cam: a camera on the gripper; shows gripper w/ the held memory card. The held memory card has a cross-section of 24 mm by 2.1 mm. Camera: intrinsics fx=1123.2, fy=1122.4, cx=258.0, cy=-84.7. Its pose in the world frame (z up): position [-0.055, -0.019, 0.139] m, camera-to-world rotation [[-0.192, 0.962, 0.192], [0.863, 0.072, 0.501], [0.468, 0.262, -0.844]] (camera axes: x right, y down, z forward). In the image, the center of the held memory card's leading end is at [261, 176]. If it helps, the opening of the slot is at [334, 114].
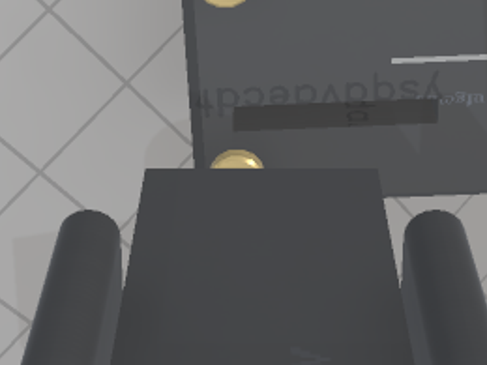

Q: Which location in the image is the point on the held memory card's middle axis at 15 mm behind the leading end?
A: [261, 265]

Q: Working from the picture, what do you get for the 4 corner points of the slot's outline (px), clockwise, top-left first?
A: [231, 106], [437, 97], [437, 123], [232, 131]

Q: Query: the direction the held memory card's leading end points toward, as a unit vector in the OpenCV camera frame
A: [0.00, -0.32, 0.95]

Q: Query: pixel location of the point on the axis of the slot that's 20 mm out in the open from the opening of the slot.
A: [346, 206]

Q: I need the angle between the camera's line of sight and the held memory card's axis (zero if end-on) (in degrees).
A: 31.8

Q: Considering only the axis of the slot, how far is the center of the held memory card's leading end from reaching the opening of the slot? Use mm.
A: 21.7 mm

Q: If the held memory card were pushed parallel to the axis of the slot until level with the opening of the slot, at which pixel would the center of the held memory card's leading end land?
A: [260, 80]

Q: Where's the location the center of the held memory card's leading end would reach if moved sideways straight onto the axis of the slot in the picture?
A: [348, 215]

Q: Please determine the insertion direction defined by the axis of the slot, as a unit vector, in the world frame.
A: [-0.13, 0.45, -0.88]

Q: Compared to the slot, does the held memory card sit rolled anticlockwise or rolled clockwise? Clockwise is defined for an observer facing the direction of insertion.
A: clockwise

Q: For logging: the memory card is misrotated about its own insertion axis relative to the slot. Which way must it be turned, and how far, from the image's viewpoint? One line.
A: counterclockwise 2.7 degrees

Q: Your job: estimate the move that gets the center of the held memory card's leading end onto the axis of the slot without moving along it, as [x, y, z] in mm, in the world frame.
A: [2.8, 8.9, 4.2]

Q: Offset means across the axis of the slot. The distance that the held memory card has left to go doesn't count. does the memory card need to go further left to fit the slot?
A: no

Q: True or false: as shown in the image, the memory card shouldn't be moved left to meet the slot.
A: True

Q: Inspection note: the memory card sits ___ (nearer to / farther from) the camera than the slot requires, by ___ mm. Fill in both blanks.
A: Nearer to, 5.4 mm

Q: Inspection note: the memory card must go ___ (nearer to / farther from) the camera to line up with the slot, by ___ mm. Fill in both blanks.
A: Farther from, 5.4 mm

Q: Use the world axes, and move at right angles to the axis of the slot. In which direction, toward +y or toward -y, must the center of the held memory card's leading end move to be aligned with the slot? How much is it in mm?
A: 8.9 mm +y

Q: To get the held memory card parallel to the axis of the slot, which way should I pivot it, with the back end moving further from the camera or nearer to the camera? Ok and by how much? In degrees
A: 0.0 degrees

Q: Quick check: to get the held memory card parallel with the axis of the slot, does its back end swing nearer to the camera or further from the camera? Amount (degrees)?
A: 0.0 degrees
